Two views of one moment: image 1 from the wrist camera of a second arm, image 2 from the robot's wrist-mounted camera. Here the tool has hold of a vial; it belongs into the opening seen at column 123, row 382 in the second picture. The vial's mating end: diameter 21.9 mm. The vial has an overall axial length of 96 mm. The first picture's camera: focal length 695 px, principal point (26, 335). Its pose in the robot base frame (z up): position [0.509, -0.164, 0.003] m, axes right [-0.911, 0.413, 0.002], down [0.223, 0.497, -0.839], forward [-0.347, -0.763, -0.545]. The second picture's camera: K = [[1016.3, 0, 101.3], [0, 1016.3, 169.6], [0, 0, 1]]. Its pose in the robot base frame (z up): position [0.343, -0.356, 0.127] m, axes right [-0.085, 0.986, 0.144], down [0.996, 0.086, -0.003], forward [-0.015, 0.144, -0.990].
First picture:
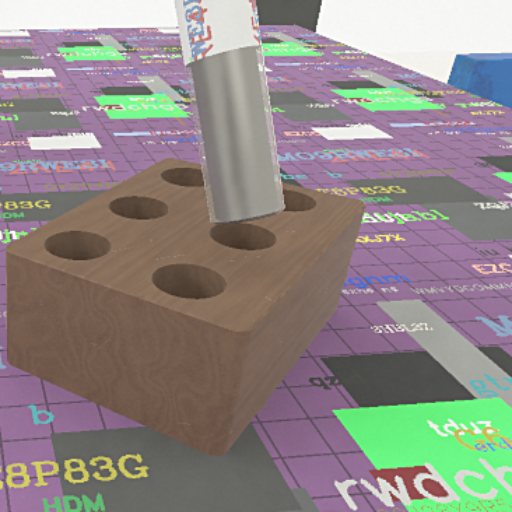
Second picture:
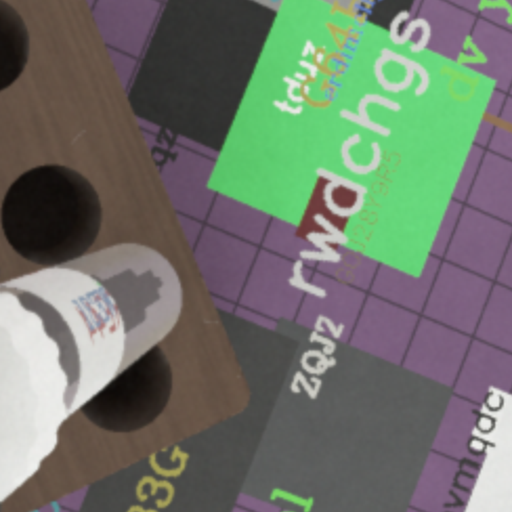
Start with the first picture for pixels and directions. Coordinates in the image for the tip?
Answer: (247, 217)
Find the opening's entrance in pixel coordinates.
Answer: (188, 280)
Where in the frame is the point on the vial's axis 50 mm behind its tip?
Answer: (221, 48)
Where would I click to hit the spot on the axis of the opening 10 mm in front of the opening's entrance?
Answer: (193, 251)
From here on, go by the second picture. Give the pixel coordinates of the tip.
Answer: (131, 295)
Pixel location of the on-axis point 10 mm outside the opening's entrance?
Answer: (130, 391)
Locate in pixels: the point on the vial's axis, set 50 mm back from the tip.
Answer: (54, 337)
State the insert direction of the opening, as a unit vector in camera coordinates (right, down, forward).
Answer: [-0.14, 0.00, 0.99]
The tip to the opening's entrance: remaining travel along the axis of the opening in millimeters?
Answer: 16 mm
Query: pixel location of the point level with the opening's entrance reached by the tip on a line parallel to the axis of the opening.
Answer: (119, 286)
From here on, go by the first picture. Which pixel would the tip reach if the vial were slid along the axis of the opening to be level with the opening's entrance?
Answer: (238, 263)
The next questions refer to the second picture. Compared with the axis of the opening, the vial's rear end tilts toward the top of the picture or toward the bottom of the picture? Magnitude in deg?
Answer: Down, 1°
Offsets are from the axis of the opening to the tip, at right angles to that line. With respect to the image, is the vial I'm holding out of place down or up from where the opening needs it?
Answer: up
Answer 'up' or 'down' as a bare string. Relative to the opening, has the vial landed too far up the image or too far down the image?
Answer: up
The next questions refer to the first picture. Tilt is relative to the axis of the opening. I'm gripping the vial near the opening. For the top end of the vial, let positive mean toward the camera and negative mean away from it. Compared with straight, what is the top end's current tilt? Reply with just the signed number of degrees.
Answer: -16
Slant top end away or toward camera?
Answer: toward
